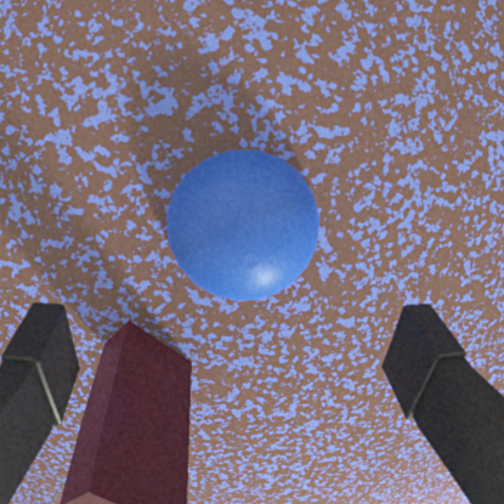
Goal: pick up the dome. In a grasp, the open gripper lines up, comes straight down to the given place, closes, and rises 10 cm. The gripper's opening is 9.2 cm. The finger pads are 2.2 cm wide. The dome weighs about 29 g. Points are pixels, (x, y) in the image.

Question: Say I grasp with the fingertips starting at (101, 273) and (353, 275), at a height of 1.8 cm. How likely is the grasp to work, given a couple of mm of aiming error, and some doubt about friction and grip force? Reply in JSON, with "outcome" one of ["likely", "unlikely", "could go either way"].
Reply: {"outcome": "could go either way"}
